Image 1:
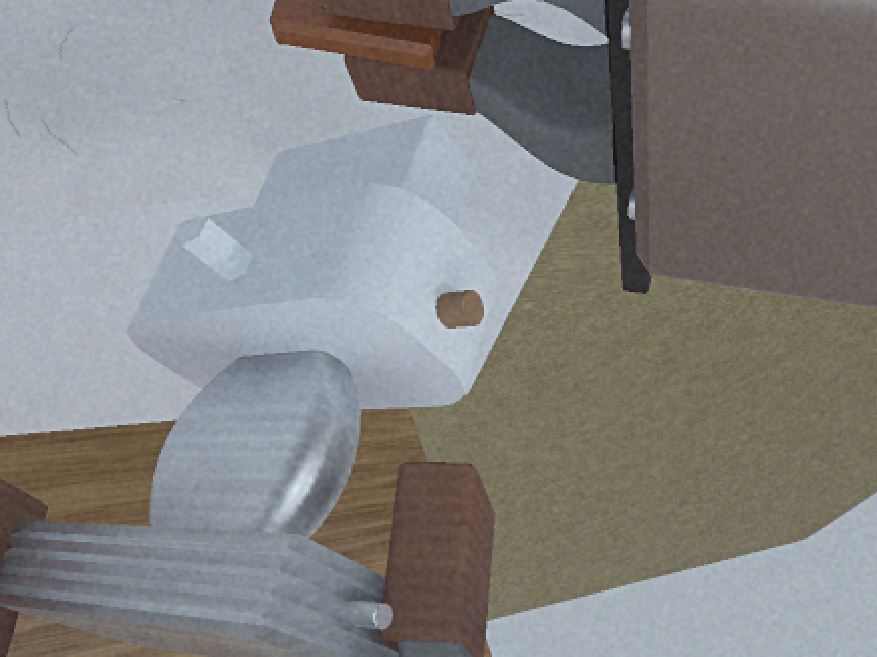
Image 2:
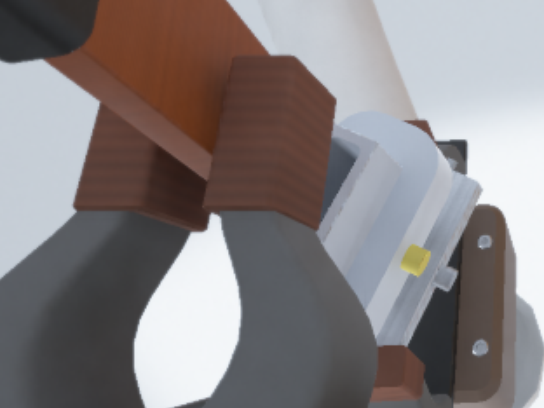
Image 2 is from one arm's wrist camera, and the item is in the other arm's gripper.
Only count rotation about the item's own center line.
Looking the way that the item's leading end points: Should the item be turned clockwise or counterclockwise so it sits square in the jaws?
clockwise
